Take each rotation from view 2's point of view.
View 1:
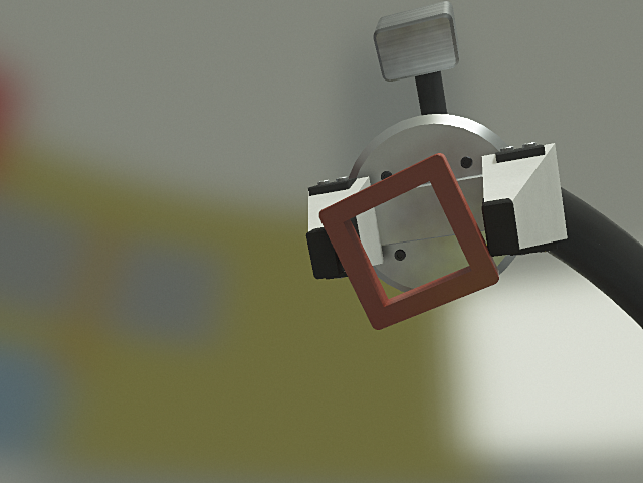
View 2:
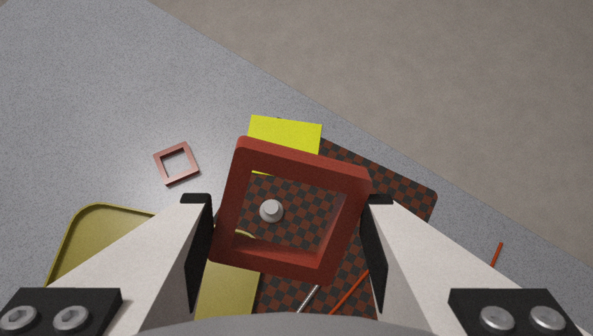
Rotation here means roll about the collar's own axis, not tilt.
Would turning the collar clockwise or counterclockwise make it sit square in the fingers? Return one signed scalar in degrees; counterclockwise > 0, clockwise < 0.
16

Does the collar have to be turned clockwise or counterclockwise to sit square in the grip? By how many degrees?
16 degrees counterclockwise
